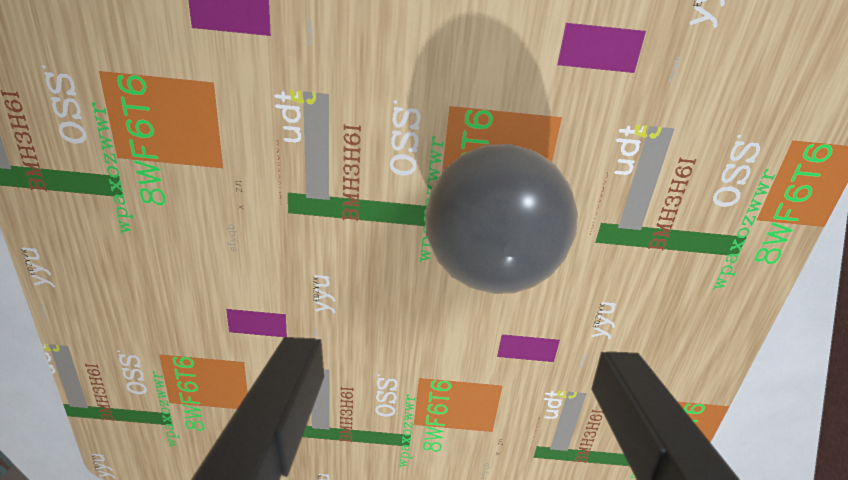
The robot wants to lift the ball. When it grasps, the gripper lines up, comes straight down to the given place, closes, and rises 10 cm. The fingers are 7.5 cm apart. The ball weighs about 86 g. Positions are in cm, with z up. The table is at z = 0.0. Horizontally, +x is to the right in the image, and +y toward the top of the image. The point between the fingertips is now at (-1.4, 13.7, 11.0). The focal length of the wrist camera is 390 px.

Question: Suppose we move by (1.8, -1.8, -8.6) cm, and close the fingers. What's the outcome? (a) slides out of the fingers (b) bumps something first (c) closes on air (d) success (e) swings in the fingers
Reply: a

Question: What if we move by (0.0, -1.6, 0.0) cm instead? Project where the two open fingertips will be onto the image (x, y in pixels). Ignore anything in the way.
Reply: (328, 401) and (586, 413)
